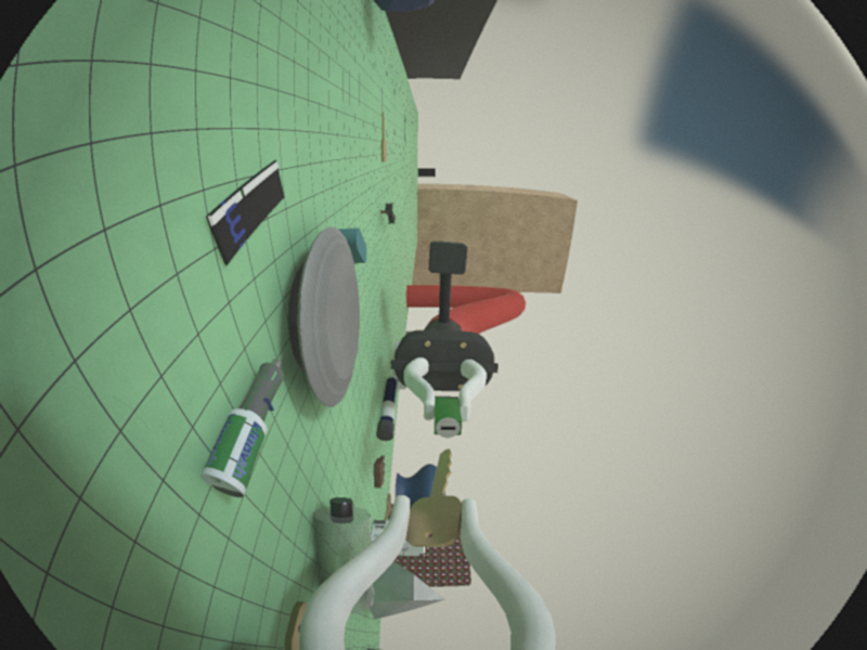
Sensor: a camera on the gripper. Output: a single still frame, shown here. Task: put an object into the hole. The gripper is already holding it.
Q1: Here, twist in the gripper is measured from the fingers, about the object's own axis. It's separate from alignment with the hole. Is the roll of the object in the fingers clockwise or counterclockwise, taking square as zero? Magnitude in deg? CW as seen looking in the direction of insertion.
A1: Counterclockwise, 25.7°
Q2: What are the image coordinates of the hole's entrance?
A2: (448, 428)
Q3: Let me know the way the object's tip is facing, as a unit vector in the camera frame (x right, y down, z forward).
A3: [0.18, -0.44, 0.88]
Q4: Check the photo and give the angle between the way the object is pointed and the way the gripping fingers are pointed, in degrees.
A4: 21.5°
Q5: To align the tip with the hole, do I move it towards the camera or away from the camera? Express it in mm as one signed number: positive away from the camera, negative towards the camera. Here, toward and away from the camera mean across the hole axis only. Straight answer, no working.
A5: -3.4
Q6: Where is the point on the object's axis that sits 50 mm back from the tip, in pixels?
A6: (432, 527)
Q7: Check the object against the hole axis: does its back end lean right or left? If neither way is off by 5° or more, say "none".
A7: Left
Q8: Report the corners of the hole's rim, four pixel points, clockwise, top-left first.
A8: (440, 426), (455, 426), (455, 430), (440, 429)
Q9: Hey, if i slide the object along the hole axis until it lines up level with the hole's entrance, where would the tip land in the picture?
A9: (447, 432)
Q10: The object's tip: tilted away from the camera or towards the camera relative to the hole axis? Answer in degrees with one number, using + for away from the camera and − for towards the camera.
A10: -14.7
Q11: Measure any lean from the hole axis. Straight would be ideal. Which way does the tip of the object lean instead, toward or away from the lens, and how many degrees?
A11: Toward the lens, 14.7°
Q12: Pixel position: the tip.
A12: (448, 450)
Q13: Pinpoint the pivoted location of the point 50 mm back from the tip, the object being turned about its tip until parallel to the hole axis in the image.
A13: (452, 512)
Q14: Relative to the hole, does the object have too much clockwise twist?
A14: No.
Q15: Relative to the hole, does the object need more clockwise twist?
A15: Yes.
